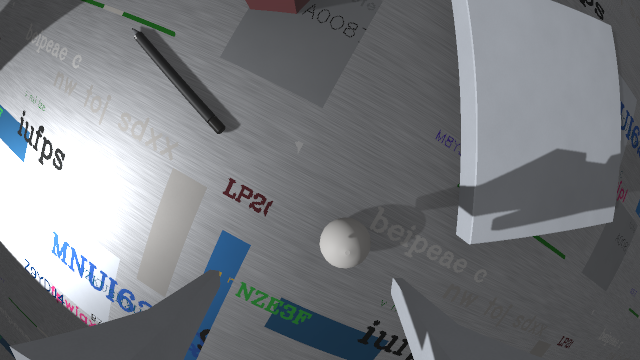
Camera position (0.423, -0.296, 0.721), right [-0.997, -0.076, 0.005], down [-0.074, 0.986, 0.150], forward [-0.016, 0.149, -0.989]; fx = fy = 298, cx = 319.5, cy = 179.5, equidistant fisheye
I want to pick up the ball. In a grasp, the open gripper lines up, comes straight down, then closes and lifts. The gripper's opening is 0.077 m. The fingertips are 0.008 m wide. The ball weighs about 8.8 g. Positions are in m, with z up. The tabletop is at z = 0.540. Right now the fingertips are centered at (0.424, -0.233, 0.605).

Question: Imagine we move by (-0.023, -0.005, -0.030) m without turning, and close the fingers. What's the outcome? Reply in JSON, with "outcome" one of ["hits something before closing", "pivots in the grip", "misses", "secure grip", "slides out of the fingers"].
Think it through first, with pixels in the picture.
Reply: Open fingertips: (278, 248) and (421, 251)
Their height above the table: 0.036 m
Way in: clear.
Between the pads: nothing. They close 0.005 m short of it.
Answer: {"outcome": "misses"}

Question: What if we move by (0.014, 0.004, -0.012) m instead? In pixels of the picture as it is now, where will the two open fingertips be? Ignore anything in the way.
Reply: (202, 270) and (357, 280)

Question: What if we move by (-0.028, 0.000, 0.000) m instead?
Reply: (282, 284) and (448, 284)

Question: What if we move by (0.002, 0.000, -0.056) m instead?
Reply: (244, 236) and (368, 241)

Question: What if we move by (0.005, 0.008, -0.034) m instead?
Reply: (230, 261) and (367, 268)

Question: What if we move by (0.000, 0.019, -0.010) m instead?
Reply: (227, 301) and (381, 308)

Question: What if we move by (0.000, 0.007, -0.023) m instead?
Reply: (233, 269) and (379, 276)

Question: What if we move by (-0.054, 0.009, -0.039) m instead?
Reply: (333, 268) and (456, 267)

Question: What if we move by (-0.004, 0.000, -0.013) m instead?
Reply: (234, 266) and (393, 272)
